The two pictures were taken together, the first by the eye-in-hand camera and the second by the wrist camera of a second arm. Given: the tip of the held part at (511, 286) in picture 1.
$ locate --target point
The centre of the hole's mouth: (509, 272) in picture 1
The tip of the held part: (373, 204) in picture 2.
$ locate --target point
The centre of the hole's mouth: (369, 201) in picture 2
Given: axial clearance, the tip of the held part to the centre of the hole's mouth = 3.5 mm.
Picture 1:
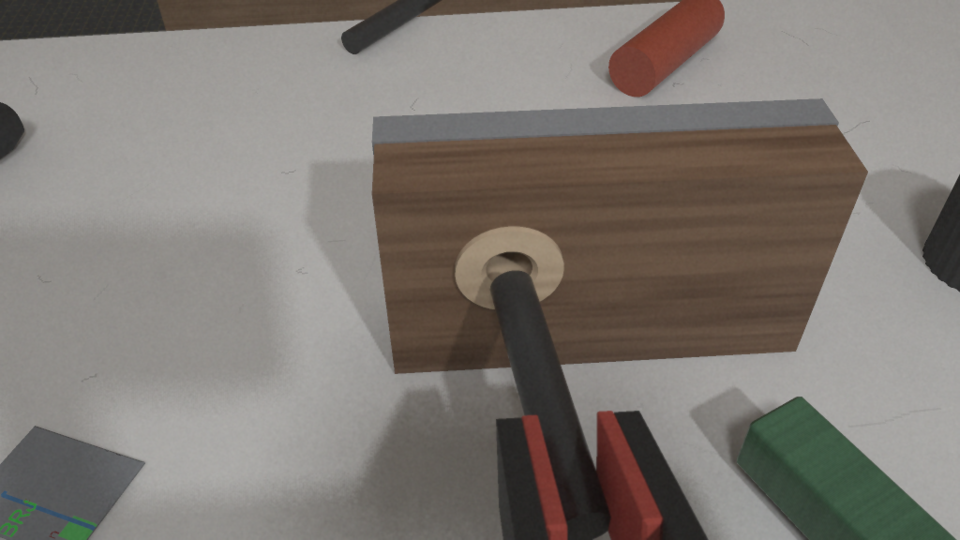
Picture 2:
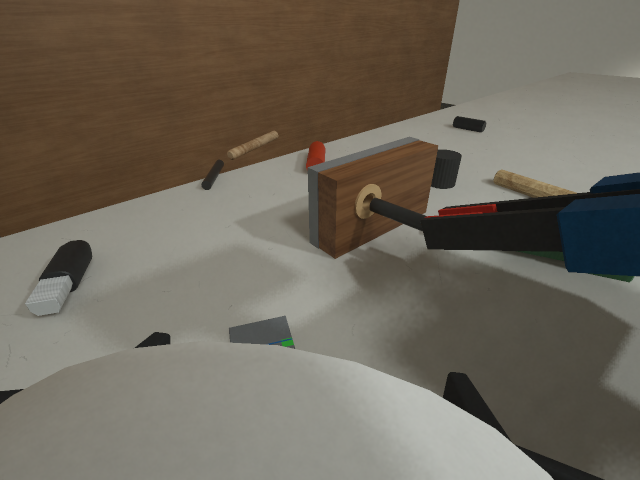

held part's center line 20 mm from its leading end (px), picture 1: (536, 369)
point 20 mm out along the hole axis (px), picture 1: (520, 354)
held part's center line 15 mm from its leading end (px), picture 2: (396, 213)
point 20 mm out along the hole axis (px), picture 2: (396, 215)
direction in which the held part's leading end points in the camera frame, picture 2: [-0.73, -0.37, 0.58]
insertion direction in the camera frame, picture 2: [-0.64, -0.42, 0.65]
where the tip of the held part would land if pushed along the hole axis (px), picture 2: (369, 202)
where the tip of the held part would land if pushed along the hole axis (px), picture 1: (509, 273)

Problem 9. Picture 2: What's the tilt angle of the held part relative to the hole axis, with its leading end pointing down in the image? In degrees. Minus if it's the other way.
4

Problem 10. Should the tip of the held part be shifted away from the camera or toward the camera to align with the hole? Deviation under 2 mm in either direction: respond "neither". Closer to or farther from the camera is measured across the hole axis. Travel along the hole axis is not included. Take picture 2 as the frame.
neither

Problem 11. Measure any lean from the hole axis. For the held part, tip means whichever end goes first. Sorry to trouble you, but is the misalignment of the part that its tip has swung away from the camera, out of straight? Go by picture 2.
No

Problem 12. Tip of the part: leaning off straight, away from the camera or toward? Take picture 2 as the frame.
Toward
